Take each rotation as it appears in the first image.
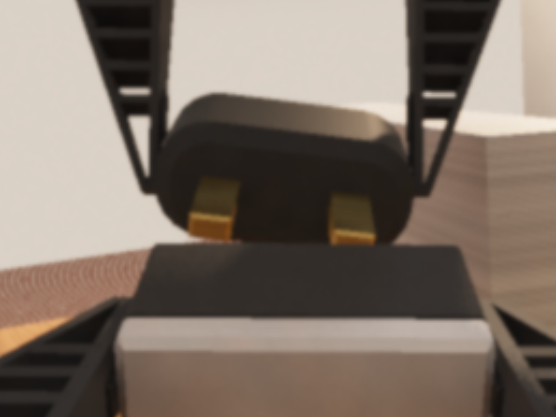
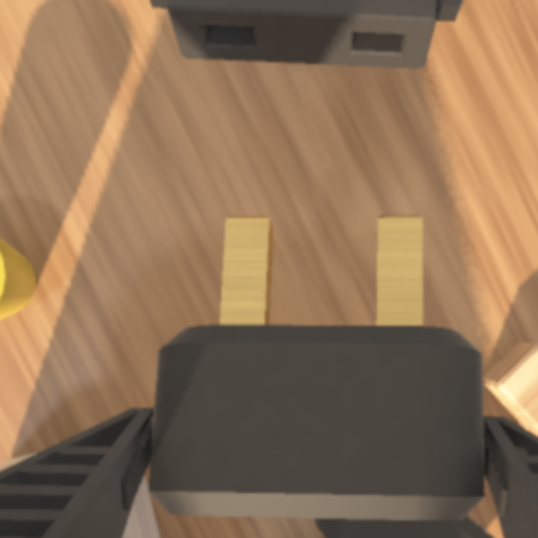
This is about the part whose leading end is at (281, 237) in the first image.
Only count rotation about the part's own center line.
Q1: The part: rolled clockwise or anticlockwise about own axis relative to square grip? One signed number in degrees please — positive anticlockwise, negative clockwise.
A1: -6.6
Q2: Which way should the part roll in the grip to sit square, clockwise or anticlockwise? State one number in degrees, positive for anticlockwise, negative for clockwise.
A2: +6.6
